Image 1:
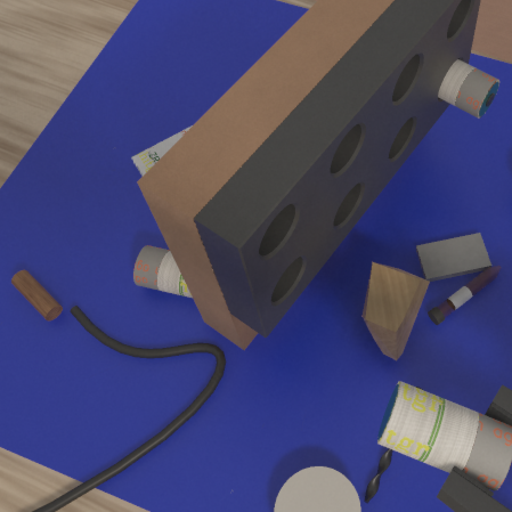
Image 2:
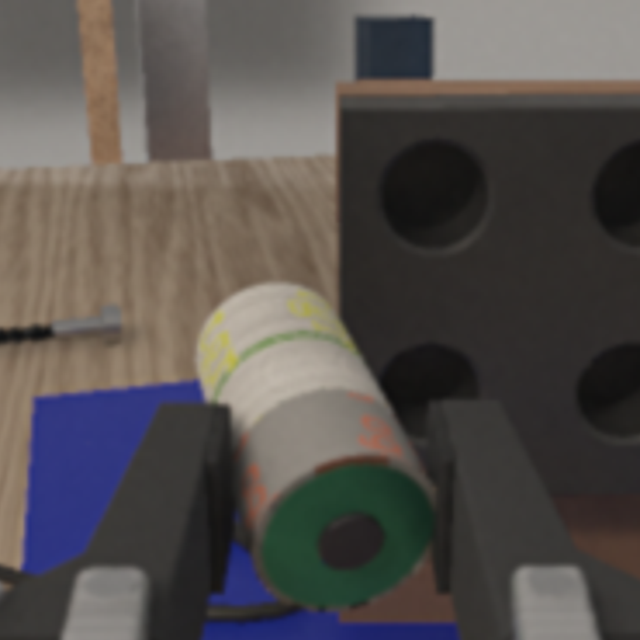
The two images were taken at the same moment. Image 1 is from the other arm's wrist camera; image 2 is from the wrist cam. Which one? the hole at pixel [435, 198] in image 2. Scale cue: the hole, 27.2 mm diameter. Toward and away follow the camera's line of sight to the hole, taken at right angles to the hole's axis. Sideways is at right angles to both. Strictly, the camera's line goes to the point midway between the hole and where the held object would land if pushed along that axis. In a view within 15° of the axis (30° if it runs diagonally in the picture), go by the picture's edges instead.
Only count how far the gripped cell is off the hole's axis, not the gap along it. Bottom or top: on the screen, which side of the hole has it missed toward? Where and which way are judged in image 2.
bottom
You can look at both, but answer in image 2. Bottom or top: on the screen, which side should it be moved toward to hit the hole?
top
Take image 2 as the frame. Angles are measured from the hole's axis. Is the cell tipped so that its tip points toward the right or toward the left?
Its tip points toward the left.
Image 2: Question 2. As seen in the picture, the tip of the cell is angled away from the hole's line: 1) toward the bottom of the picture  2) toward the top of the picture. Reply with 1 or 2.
2
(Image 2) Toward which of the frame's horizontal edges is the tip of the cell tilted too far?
Toward the top edge
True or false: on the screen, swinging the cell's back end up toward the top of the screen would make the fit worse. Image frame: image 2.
False
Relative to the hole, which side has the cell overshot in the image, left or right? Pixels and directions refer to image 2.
Left
